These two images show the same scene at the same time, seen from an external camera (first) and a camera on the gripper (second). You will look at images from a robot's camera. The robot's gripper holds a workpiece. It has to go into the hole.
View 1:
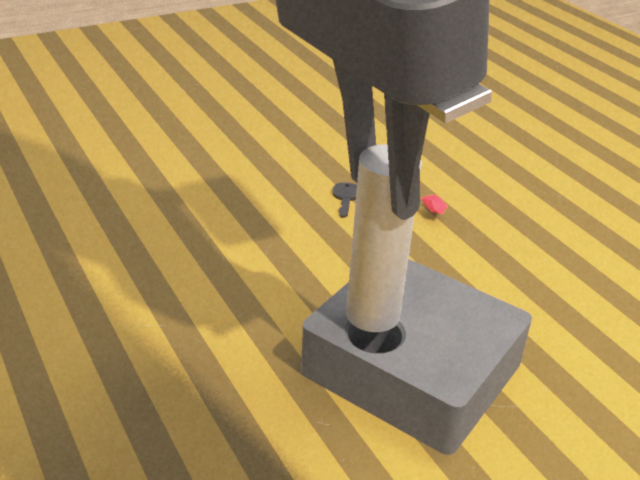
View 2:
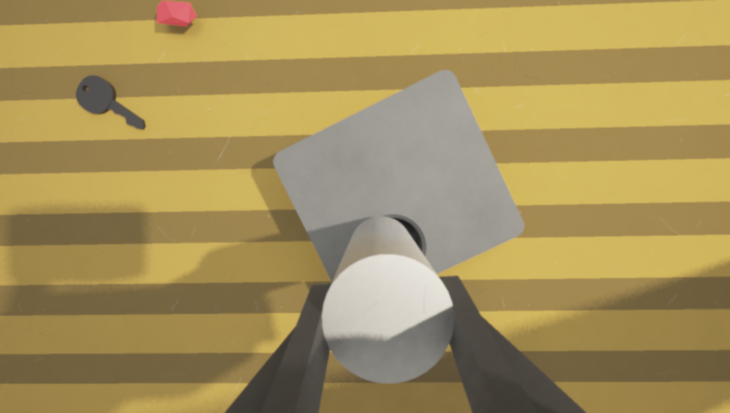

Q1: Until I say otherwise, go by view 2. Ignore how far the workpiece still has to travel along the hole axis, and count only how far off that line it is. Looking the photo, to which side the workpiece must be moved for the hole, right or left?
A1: Right

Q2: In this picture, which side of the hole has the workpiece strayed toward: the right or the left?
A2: It has strayed toward the left.

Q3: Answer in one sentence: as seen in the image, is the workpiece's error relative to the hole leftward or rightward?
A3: Its error is leftward.

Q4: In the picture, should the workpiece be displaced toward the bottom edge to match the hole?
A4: Yes

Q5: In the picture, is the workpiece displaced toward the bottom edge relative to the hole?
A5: No
